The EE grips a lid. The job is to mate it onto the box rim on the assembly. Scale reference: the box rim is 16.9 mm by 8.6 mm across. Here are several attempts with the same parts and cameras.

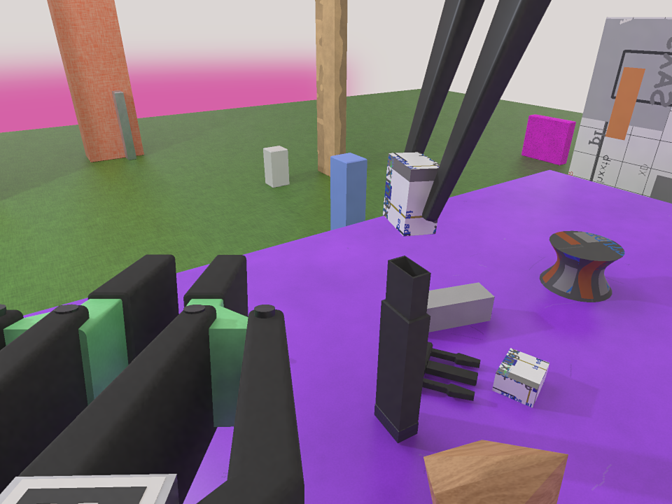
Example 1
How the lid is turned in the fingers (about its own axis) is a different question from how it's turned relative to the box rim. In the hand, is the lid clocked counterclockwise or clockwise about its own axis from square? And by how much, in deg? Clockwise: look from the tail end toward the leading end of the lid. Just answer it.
0°

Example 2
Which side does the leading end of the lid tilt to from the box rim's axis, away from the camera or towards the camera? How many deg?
Towards, 1°

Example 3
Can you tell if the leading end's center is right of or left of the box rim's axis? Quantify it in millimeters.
Left, 1.7 mm

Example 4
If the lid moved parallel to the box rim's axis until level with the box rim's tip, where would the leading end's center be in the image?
(404, 268)

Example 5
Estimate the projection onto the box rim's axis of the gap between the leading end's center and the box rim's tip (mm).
19.1 mm

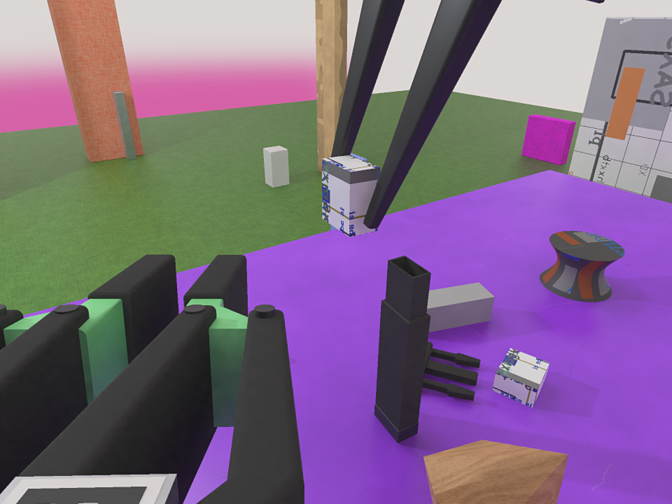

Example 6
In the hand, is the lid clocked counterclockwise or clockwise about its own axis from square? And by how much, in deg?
0°

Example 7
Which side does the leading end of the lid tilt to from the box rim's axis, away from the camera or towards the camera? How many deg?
Towards, 2°

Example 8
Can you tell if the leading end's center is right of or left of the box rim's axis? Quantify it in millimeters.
Left, 24.3 mm

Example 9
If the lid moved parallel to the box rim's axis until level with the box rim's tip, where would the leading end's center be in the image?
(348, 262)

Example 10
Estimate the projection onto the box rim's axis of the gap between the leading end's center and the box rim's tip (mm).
16.4 mm

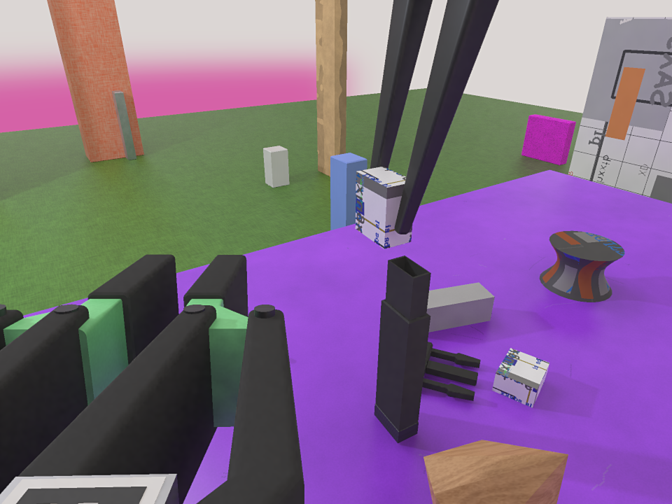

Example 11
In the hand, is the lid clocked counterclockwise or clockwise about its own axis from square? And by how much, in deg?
Counterclockwise, 9°

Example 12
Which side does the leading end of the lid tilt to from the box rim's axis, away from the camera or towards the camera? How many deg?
Away, 1°

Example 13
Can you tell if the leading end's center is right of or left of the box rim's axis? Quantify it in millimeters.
Left, 11.3 mm

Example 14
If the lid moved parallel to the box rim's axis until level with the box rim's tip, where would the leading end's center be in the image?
(381, 260)

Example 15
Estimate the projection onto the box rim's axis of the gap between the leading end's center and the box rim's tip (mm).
11.1 mm

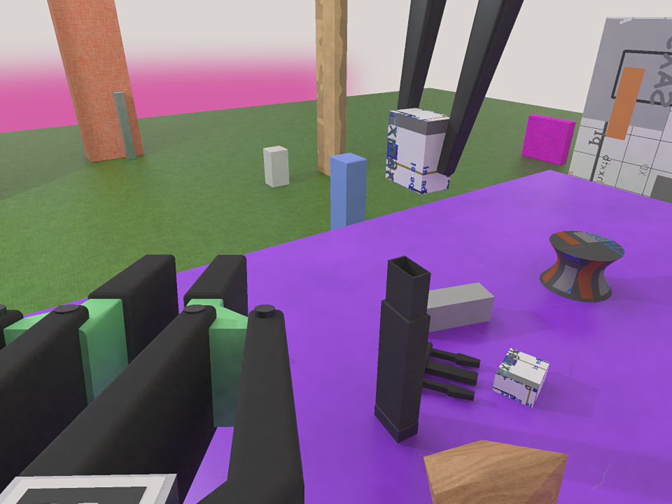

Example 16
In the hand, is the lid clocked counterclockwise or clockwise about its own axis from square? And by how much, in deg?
0°

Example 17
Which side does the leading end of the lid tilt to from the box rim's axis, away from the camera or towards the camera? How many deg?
0°

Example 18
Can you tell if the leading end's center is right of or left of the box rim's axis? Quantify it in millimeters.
0.0 mm

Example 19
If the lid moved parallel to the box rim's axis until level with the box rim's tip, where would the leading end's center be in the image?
(408, 266)

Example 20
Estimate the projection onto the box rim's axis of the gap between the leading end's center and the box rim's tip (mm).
34.6 mm

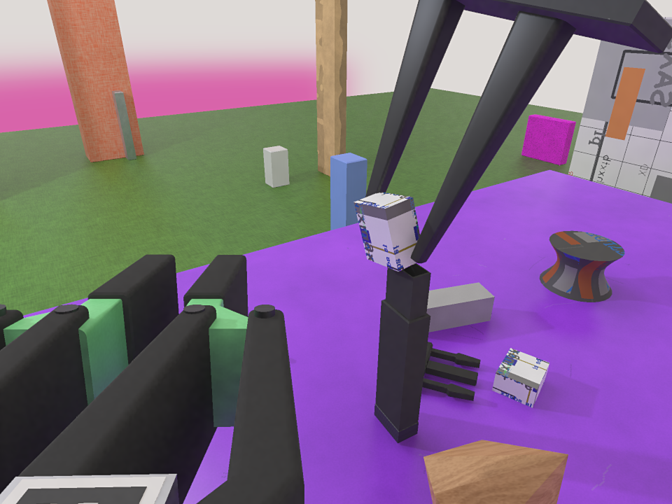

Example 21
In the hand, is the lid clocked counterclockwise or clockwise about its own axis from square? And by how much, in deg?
Clockwise, 1°

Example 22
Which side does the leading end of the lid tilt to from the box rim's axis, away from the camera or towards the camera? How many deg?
Towards, 4°

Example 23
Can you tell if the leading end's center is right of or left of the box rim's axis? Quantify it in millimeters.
Left, 5.7 mm

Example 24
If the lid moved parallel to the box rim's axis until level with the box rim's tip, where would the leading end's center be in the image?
(394, 269)

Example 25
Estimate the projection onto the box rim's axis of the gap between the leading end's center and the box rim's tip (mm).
4.5 mm

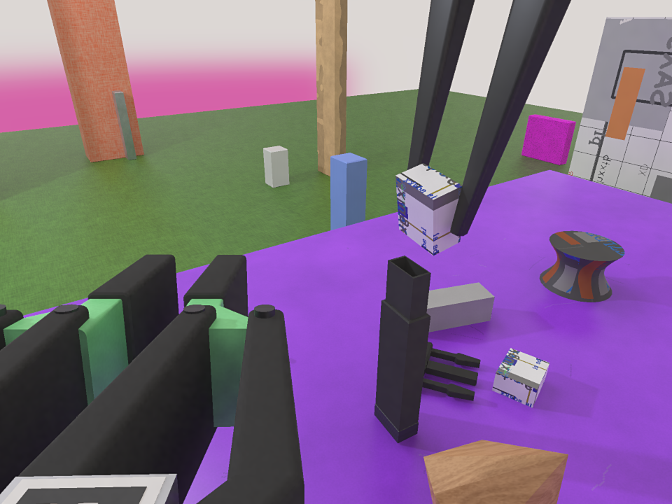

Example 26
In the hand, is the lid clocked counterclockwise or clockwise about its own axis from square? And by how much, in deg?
Clockwise, 1°

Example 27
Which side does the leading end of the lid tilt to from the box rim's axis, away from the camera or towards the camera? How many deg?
Away, 14°

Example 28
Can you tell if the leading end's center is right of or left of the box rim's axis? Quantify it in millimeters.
Right, 6.4 mm

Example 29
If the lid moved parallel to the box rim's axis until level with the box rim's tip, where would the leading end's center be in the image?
(425, 268)

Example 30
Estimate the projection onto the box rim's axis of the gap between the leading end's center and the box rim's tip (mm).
14.3 mm

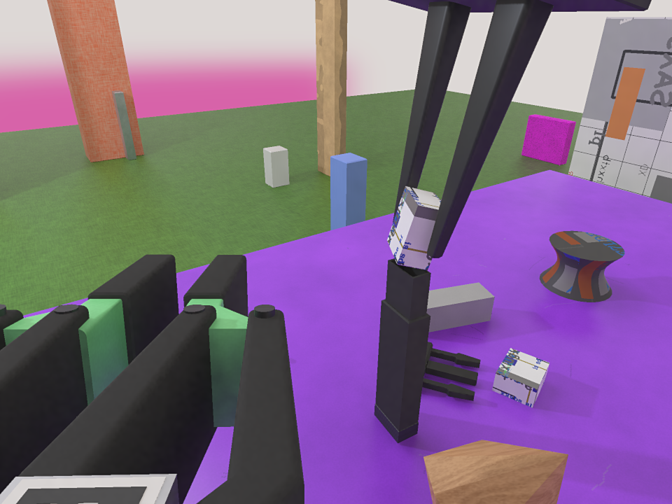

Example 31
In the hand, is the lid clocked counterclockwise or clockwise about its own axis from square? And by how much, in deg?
Clockwise, 15°

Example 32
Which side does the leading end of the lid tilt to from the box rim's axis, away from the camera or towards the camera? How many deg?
Towards, 4°

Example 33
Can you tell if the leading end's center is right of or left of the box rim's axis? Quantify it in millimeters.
Left, 1.4 mm

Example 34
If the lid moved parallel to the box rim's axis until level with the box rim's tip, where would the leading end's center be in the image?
(405, 263)

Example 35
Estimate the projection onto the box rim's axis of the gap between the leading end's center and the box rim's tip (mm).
3.6 mm

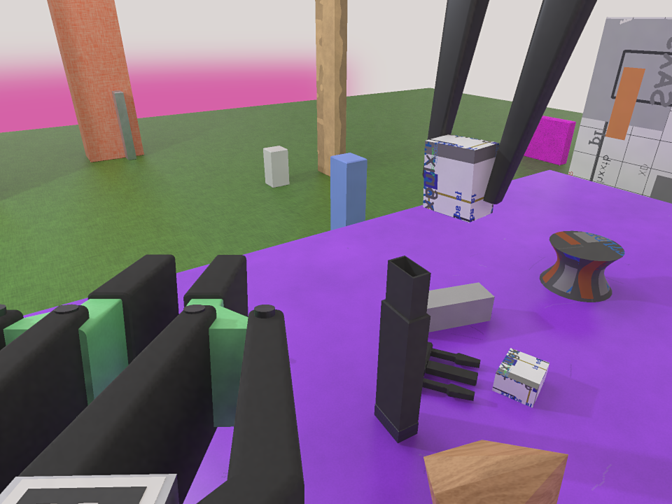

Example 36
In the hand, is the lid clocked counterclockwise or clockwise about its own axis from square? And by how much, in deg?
Clockwise, 1°

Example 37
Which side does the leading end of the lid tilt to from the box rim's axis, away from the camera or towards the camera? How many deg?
0°

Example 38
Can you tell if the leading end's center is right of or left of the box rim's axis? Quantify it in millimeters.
Right, 15.4 mm

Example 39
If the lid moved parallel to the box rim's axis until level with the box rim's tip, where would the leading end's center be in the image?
(448, 276)

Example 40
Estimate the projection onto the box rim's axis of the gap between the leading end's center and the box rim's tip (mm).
27.1 mm
